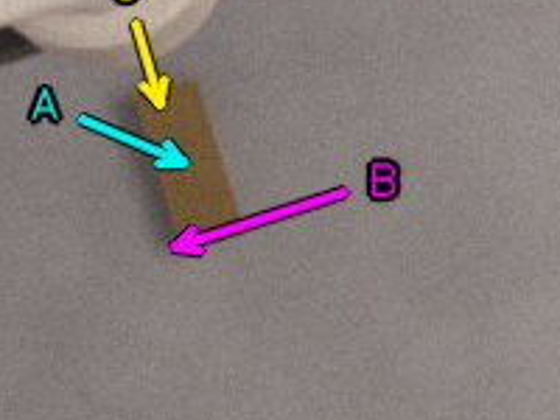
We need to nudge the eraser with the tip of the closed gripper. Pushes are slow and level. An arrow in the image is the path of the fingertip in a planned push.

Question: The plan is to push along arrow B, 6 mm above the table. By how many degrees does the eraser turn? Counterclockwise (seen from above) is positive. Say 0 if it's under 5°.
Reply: -43
